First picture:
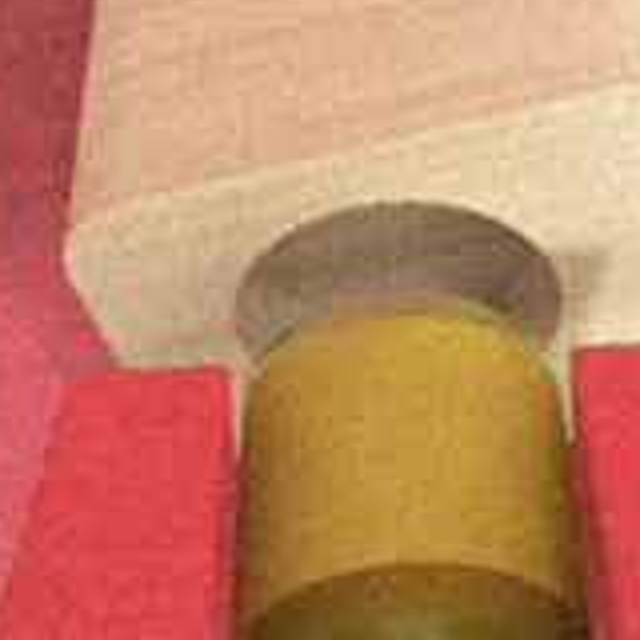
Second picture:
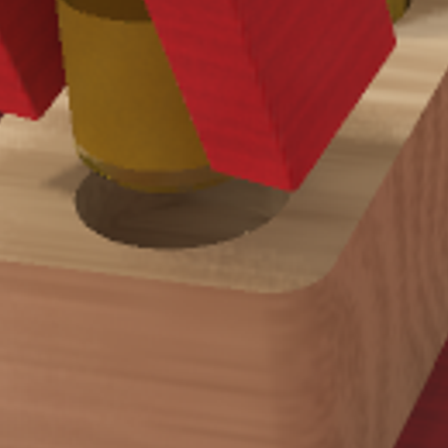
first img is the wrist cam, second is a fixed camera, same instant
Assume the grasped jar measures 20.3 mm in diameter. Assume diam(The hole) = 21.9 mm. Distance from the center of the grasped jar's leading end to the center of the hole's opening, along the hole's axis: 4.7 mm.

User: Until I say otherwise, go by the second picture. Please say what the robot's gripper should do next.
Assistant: It's lined up and straight, so slide it straight in.
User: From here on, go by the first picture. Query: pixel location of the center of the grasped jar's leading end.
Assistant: (401, 372)
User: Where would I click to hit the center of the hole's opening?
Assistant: (398, 312)
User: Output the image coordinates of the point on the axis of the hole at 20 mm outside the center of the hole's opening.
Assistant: (409, 594)
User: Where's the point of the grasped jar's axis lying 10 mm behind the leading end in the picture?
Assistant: (406, 512)
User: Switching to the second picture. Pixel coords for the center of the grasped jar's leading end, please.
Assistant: (178, 151)
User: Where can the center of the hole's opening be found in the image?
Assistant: (183, 191)
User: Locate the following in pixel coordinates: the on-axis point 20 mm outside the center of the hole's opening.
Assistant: (165, 13)
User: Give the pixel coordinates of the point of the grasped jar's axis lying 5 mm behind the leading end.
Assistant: (174, 107)
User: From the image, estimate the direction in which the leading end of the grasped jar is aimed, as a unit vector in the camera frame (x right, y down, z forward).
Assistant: [0.05, 0.85, 0.52]
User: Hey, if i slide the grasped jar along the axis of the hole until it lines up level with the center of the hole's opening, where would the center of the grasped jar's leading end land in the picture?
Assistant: (182, 192)
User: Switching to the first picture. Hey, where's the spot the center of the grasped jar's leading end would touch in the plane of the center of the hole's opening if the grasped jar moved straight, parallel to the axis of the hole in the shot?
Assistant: (398, 311)
